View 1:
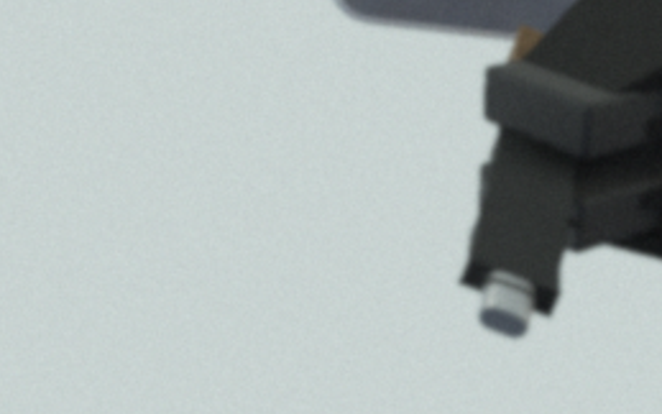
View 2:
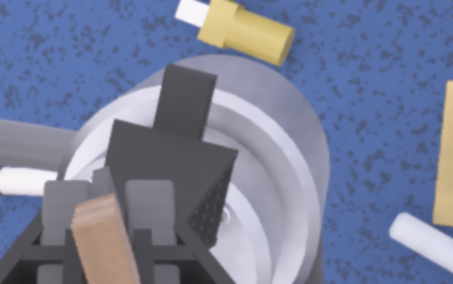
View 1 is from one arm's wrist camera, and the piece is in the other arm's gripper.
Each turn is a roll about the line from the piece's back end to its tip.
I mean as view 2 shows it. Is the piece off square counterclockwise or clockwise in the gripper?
Counterclockwise
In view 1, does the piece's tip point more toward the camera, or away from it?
Toward
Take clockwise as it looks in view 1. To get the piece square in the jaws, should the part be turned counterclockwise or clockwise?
Counterclockwise
